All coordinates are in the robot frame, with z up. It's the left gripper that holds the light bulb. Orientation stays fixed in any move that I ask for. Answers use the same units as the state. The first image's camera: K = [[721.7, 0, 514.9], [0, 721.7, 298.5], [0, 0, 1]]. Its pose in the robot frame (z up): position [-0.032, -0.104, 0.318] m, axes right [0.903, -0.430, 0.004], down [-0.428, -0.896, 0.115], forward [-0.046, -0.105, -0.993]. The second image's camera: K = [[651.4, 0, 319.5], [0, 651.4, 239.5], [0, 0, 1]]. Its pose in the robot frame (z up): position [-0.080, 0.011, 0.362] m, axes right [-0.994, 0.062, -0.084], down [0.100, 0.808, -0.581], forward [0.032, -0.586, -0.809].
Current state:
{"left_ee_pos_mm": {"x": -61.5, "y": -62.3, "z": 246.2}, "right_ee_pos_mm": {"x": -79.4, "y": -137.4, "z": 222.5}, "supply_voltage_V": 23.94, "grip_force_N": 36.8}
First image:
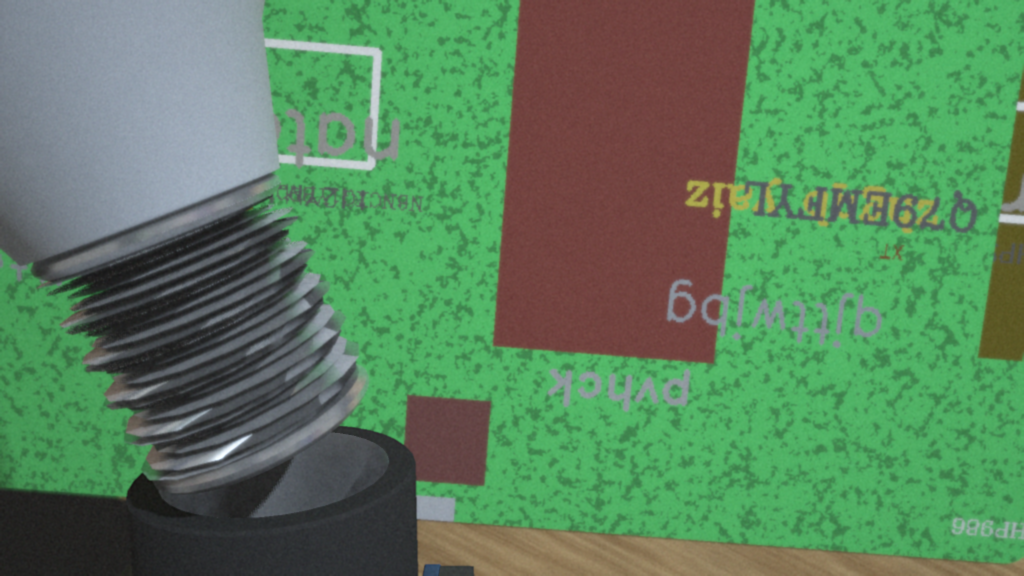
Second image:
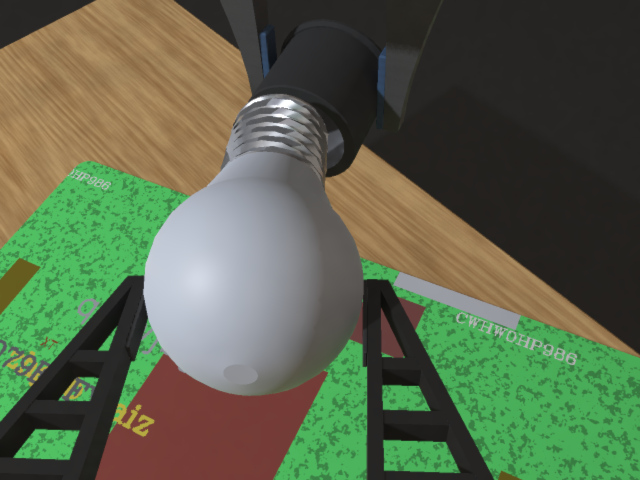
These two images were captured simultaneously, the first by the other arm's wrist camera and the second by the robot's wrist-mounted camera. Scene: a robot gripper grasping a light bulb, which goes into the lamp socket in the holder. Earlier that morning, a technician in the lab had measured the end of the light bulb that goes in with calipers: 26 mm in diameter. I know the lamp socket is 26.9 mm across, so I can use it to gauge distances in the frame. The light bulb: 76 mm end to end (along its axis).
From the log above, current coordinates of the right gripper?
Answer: {"x": -79.4, "y": -137.4, "z": 222.5}
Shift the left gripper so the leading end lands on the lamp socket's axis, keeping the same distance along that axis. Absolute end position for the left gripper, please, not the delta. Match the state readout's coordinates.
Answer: {"x": -62.6, "y": -61.4, "z": 239.2}
